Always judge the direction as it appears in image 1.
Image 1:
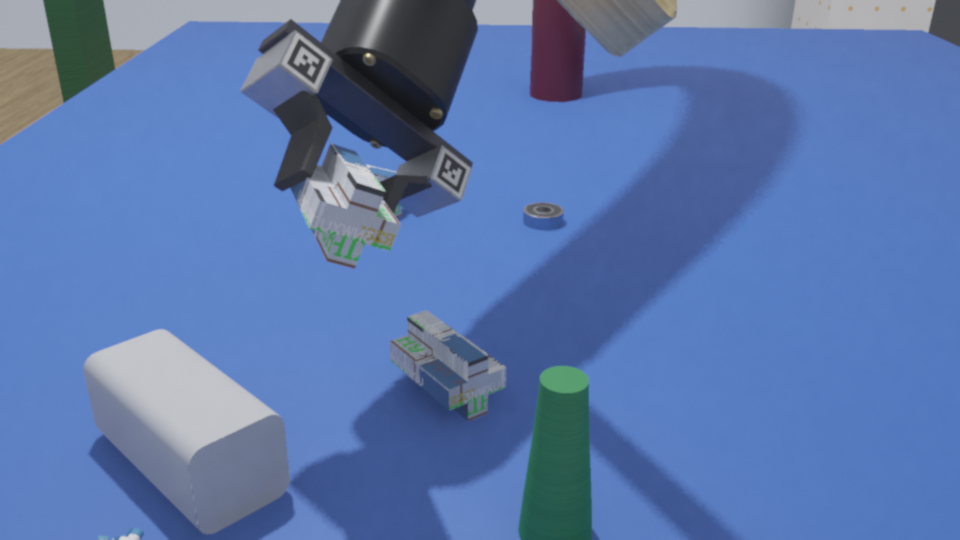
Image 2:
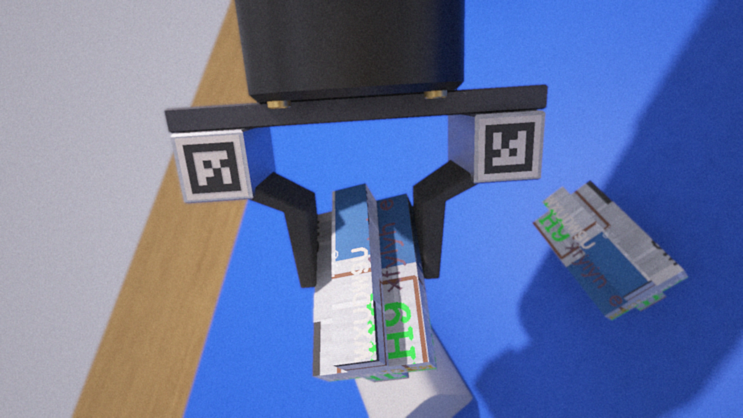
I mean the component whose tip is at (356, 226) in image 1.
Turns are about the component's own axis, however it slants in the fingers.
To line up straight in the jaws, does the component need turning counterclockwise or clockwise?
Clockwise
